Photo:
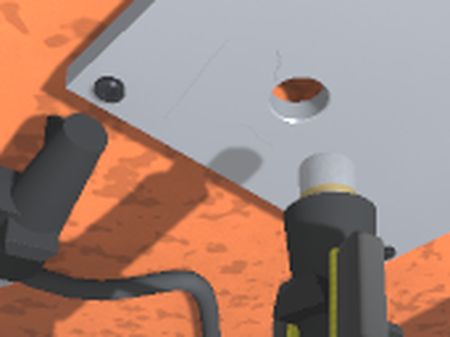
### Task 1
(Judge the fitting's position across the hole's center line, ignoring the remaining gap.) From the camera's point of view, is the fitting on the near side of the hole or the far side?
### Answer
The near side.
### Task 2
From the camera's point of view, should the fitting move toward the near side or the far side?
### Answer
Toward the far side.
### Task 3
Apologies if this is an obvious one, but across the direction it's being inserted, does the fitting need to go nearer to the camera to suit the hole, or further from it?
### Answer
further
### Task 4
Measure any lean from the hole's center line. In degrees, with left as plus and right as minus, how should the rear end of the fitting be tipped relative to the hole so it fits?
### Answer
-3°
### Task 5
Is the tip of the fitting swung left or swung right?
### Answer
It's swung right.
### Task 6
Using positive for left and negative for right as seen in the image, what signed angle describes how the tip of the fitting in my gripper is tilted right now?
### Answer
-3°
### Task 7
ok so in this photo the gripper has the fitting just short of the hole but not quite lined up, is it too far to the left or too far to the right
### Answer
too far to the right
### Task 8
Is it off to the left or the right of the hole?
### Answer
right
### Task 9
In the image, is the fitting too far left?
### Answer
No
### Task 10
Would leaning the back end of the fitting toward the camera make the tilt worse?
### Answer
No
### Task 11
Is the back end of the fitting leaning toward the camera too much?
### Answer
No
